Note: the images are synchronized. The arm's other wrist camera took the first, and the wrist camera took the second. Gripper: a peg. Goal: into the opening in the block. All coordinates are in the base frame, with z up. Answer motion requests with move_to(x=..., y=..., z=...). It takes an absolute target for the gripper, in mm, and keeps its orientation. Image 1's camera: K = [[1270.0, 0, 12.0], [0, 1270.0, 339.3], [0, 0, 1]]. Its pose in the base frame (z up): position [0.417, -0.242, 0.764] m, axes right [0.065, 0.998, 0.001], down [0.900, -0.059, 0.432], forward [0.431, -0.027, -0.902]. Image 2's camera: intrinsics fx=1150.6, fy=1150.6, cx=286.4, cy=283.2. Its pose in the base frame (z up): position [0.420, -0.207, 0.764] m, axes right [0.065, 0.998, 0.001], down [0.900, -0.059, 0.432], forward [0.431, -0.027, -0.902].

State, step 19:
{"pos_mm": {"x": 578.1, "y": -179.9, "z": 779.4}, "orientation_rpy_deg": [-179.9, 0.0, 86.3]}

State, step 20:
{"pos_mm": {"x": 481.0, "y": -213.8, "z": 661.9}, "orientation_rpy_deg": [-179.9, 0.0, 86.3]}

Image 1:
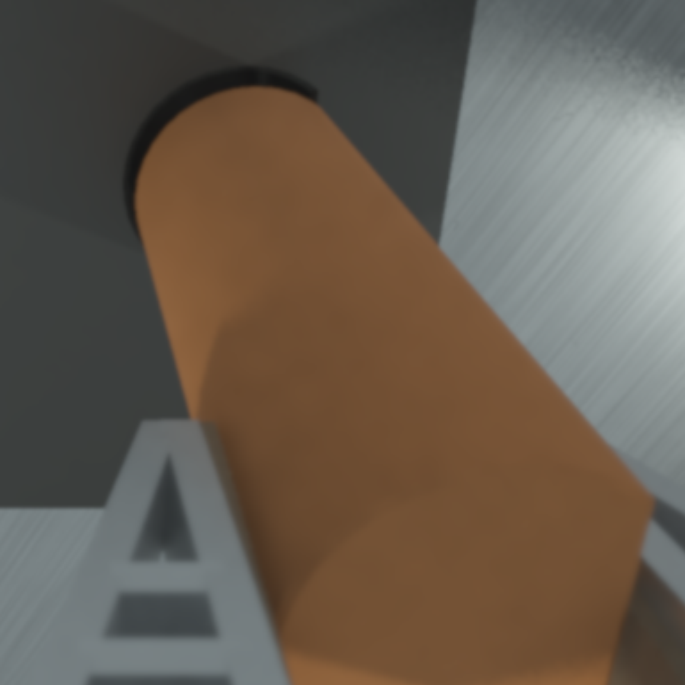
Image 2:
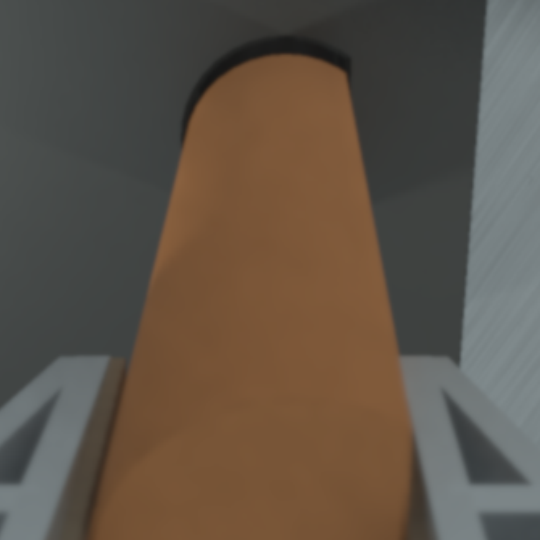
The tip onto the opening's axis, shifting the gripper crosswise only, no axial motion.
move_to(x=481.0, y=-213.8, z=661.9)
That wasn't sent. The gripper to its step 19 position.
move_to(x=578.1, y=-179.9, z=779.4)
